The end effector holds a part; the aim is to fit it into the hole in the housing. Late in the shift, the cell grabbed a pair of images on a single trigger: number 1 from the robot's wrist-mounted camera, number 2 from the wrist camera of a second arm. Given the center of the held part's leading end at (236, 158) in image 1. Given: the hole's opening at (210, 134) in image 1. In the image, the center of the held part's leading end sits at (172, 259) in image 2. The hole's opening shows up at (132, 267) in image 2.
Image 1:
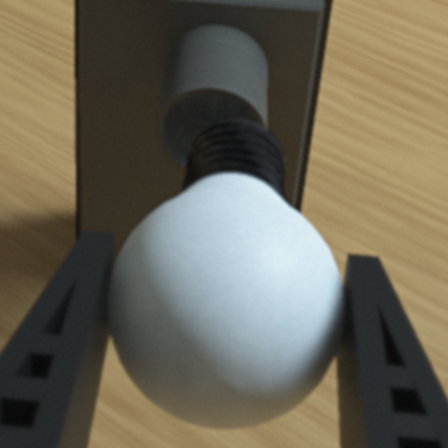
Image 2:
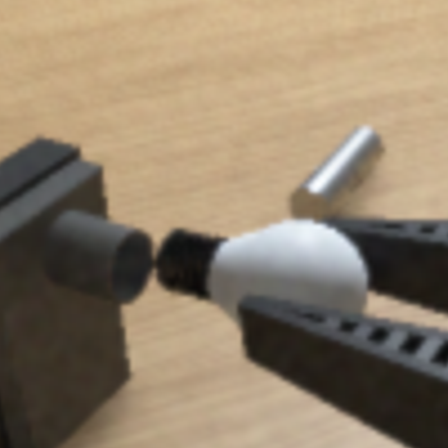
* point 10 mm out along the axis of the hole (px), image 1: (206, 168)
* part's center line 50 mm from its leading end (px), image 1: (219, 374)
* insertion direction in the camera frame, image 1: [0.09, -0.55, 0.83]
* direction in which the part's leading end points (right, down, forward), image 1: [0.10, -0.50, 0.86]
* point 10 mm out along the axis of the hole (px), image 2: (163, 277)
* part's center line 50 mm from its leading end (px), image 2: (347, 302)
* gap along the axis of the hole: 9.8 mm
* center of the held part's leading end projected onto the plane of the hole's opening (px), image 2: (141, 250)
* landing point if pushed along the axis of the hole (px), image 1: (238, 125)
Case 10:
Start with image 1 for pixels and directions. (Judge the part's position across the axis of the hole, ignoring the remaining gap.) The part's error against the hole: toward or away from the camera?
Toward
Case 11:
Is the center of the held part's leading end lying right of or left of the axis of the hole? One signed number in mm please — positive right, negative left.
4.9
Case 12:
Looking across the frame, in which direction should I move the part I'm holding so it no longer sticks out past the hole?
To the left.
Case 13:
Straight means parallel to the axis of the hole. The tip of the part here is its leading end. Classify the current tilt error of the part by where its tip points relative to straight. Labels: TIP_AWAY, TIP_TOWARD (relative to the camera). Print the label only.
TIP_AWAY
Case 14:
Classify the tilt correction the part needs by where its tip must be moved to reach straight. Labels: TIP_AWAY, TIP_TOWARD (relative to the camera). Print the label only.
TIP_TOWARD
